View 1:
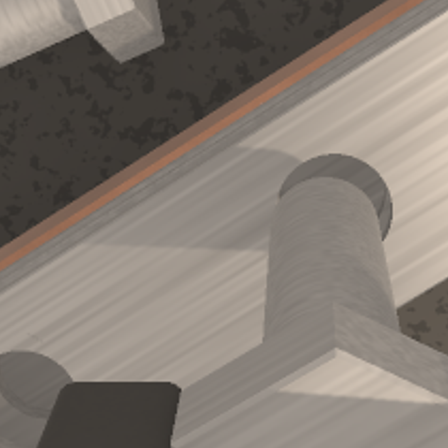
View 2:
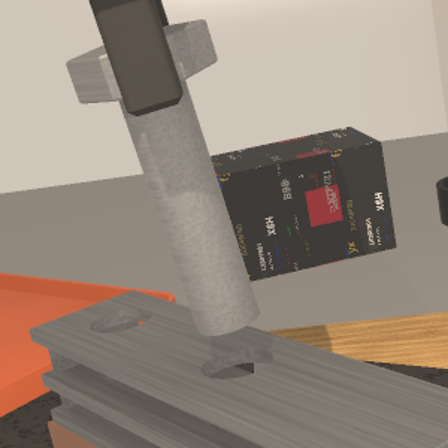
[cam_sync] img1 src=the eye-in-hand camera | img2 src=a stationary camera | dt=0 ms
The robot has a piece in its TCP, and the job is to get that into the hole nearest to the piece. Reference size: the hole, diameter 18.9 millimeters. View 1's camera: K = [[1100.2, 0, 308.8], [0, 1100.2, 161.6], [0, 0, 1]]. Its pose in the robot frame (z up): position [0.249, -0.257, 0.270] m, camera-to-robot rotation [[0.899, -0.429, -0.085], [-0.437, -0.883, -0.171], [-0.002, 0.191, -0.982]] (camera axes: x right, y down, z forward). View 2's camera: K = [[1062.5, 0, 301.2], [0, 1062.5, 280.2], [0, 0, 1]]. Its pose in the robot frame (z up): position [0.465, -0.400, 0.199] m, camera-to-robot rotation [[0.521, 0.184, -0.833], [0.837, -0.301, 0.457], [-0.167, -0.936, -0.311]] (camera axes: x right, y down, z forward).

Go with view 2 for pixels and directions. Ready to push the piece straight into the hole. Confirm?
No. Tilt the piece's tail end 6.5° right, pivoting on its leading end. Shift the piece 0.17 cm to the near side. Then guide it straight in.
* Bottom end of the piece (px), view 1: [324, 228]
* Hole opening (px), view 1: [334, 211]
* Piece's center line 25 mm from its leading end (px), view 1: [329, 297]
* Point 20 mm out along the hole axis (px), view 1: [336, 244]
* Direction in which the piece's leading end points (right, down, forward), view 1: [-0.01, -0.30, 0.95]
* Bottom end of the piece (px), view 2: [228, 321]
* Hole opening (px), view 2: [237, 363]
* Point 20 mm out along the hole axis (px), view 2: [222, 289]
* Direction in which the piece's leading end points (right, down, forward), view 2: [0.27, 0.90, 0.33]
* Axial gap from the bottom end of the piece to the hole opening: 1.10 cm
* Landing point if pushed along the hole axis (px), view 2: [236, 360]
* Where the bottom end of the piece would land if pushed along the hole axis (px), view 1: [323, 211]

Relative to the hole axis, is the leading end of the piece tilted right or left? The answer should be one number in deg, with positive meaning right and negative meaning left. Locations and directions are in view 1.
-0.7

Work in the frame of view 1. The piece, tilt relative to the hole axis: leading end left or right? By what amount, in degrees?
0.7° left

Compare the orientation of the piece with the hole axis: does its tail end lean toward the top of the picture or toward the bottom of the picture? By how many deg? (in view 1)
6.4° down

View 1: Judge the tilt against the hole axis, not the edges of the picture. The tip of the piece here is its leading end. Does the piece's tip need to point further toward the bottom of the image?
Yes
